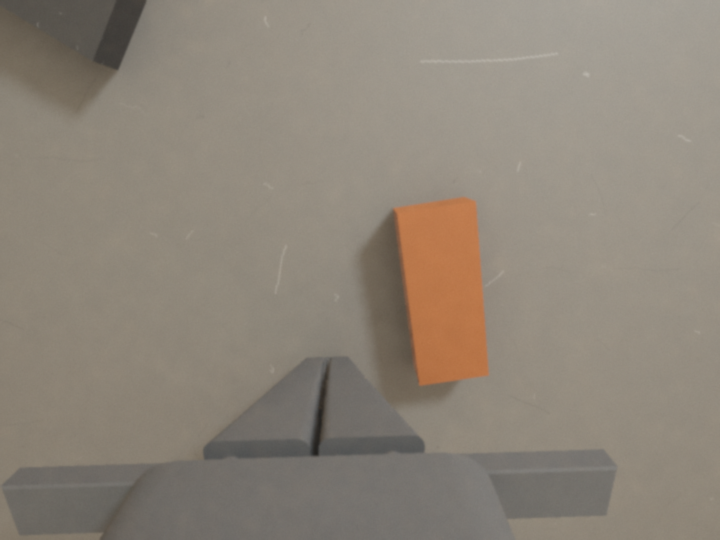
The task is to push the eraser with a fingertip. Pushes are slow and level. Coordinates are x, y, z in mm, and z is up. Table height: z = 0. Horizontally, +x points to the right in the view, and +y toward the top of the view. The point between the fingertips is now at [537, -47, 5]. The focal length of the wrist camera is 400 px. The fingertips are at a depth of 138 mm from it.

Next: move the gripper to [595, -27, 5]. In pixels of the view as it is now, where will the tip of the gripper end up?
[500, 312]

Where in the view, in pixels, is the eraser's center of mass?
[441, 292]

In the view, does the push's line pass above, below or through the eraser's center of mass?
Below it

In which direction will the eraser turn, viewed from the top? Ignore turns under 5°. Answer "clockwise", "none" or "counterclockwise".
counterclockwise

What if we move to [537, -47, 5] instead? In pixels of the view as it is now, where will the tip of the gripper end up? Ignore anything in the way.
[327, 368]
